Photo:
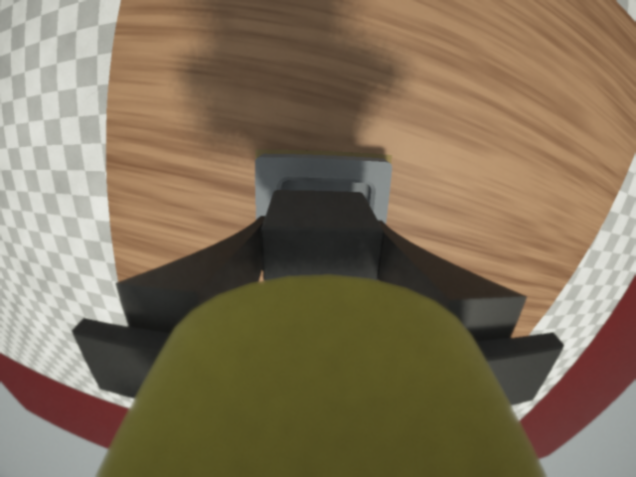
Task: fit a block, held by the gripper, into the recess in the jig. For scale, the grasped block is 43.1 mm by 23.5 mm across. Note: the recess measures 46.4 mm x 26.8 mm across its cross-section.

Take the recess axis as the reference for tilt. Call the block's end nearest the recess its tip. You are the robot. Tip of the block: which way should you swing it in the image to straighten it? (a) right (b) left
a
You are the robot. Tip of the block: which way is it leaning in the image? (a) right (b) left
b
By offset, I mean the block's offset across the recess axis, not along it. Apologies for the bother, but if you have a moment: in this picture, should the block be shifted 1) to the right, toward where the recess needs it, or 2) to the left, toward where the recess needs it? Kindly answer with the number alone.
1
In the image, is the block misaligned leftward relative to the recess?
Yes
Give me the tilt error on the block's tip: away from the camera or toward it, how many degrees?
Toward the camera, 2°
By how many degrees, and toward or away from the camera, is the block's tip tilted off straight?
2 degrees, toward the camera.
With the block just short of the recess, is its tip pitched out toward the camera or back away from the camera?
Out toward the camera
